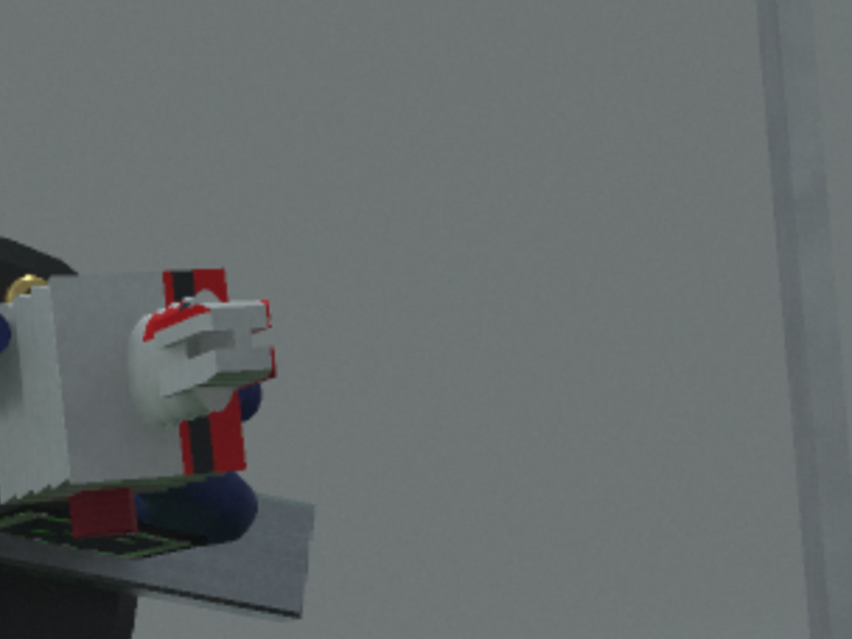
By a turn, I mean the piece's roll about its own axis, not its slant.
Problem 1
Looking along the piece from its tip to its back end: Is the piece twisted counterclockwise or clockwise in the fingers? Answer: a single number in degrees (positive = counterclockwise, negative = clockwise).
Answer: 15

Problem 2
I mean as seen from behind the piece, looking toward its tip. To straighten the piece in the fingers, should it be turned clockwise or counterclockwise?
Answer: Counterclockwise

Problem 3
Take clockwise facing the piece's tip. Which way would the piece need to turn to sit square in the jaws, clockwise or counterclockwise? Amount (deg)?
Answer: 15° clockwise

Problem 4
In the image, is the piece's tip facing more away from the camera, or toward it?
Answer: Toward
